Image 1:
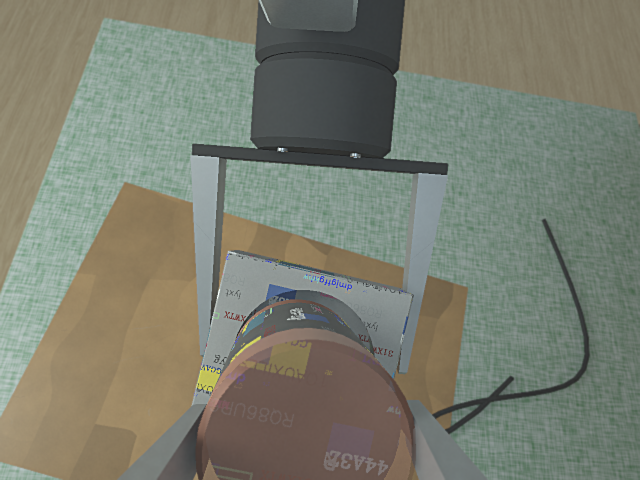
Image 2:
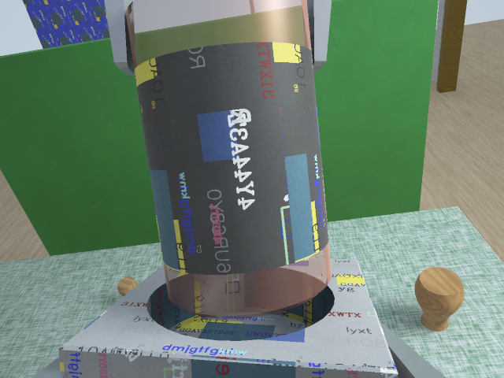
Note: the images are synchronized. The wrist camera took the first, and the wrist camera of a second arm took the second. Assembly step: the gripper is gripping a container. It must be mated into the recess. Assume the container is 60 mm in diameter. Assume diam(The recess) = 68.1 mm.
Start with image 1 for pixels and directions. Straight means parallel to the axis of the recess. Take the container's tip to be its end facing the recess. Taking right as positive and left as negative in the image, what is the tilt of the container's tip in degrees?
-5°
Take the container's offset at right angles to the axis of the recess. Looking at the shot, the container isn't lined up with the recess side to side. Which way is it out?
Left
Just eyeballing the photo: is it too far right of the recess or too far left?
It's too far left.
